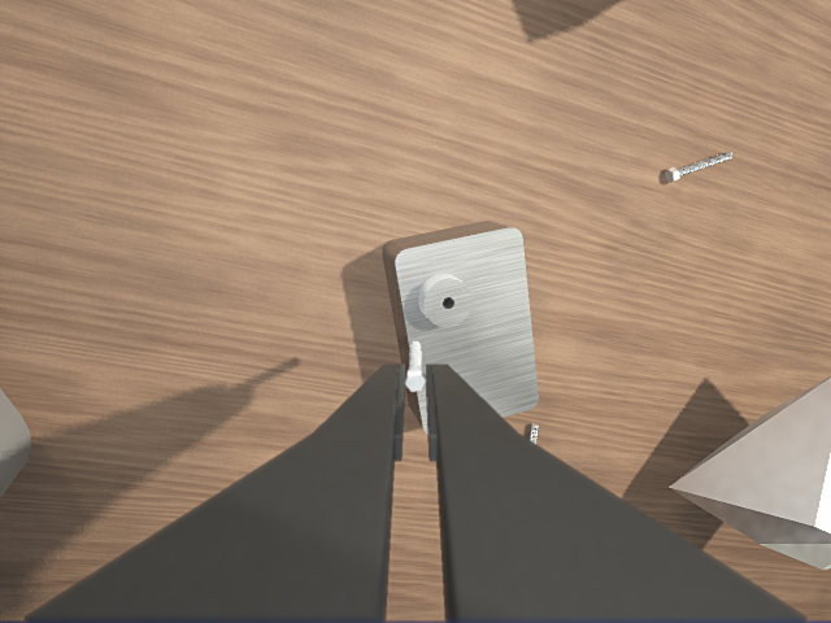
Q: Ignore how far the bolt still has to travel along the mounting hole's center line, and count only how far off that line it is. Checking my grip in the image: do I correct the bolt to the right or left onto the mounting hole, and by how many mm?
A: Right, 14.1 mm
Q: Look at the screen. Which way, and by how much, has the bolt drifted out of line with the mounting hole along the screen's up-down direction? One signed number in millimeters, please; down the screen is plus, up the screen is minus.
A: +7.3 mm
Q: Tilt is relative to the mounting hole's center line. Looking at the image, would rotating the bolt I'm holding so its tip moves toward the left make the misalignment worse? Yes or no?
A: No
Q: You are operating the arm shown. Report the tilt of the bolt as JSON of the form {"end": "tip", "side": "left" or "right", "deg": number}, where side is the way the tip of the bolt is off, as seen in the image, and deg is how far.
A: {"end": "tip", "side": "right", "deg": 15}
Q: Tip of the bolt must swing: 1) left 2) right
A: 1
